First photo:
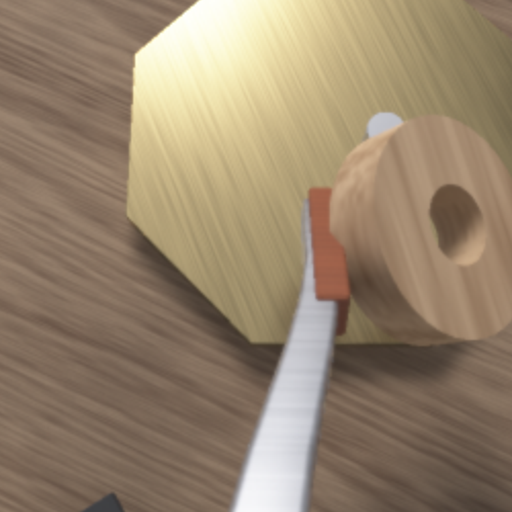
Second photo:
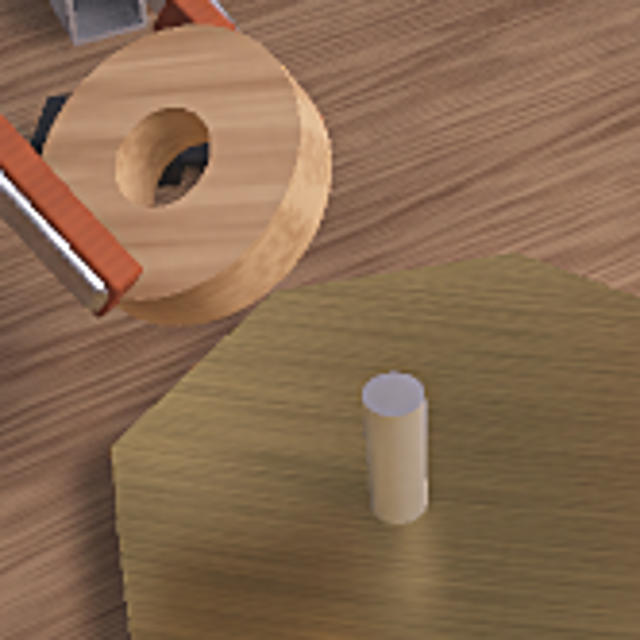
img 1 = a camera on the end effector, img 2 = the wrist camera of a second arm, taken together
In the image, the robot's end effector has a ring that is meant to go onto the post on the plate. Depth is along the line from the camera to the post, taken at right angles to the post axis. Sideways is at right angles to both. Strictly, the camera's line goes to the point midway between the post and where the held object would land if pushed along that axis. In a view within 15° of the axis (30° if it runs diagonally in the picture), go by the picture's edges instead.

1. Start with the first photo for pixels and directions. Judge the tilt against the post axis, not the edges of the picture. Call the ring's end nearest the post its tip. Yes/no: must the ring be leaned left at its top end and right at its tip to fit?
yes
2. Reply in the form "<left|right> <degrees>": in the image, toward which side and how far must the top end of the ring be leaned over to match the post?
left 29
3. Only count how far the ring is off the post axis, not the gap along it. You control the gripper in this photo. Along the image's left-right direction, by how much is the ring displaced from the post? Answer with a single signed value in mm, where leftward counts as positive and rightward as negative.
-15.2 mm
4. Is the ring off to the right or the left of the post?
It's off to the right.
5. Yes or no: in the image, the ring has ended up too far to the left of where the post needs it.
No
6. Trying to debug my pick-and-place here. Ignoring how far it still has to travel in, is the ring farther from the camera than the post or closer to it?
Closer
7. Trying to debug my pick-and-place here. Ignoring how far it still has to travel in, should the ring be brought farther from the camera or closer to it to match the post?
Farther
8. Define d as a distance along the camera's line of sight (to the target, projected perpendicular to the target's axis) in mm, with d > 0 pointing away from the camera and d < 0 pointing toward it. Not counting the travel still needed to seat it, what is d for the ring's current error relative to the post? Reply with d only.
-28.2
